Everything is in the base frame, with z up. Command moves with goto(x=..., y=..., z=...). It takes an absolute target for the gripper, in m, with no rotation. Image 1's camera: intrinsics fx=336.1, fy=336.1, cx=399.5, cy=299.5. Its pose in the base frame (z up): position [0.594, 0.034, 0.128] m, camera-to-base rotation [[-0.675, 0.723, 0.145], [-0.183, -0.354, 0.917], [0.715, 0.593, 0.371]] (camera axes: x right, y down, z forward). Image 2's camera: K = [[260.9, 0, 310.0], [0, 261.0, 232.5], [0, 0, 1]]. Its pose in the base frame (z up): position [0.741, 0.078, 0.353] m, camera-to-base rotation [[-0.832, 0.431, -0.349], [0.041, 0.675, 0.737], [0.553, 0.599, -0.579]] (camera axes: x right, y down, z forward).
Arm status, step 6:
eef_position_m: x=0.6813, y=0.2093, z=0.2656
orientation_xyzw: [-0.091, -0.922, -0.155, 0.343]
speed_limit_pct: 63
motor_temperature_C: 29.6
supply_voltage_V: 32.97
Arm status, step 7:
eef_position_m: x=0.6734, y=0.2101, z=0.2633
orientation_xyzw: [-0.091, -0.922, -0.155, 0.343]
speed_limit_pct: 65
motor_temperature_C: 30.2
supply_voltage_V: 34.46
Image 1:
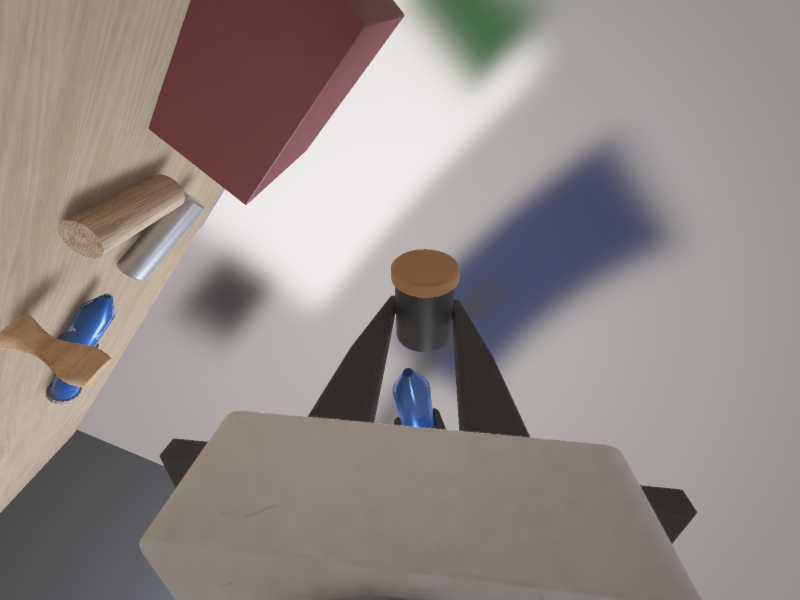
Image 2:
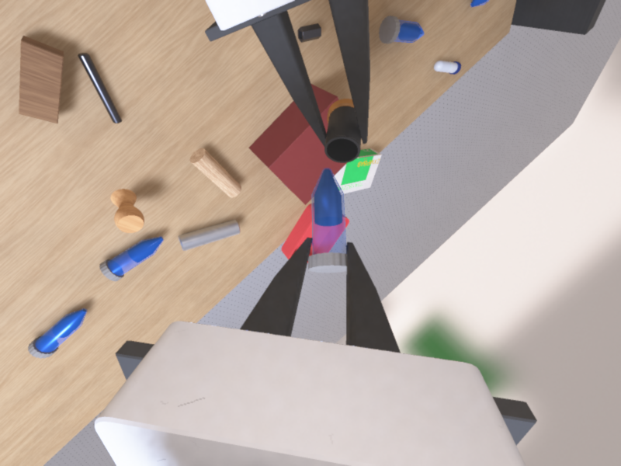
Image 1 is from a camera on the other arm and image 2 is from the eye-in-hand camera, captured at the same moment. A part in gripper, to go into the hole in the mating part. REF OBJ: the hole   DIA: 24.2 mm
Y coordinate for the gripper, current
0.2101

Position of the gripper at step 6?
x=0.6813, y=0.2093, z=0.2656

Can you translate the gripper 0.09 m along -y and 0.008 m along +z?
goto(x=0.6734, y=0.1201, z=0.2713)

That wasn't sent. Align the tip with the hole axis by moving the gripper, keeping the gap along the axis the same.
goto(x=0.6657, y=0.2146, z=0.2686)
